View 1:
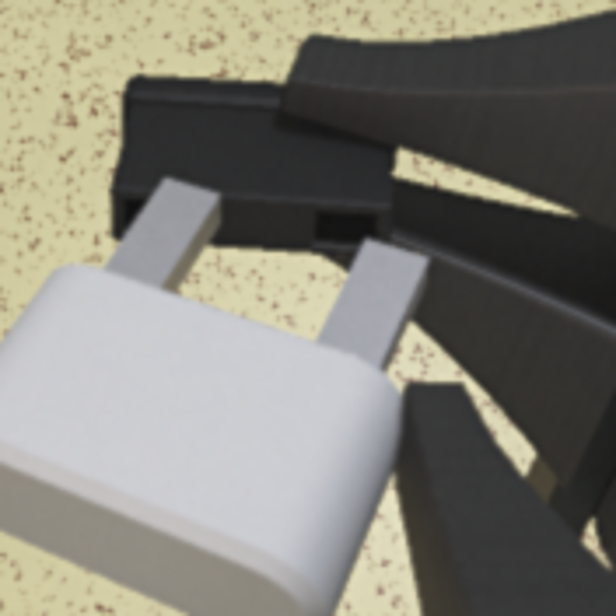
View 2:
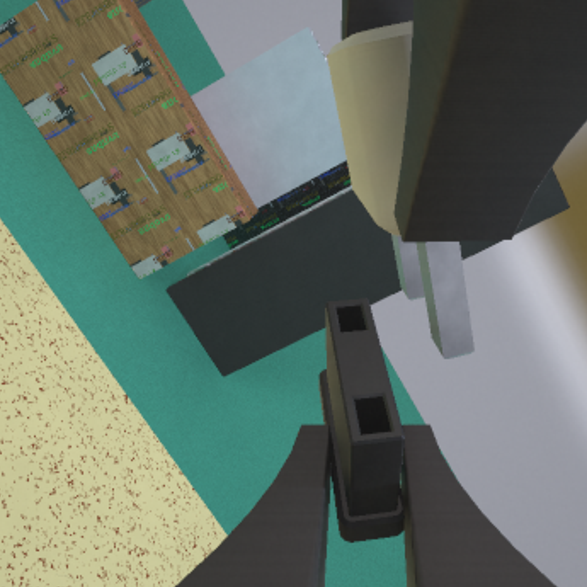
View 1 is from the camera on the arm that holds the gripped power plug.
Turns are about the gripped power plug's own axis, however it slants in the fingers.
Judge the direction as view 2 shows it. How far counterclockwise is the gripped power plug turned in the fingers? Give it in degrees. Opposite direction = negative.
3
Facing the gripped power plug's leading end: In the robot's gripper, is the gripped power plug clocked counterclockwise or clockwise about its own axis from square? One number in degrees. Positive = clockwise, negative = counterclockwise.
3
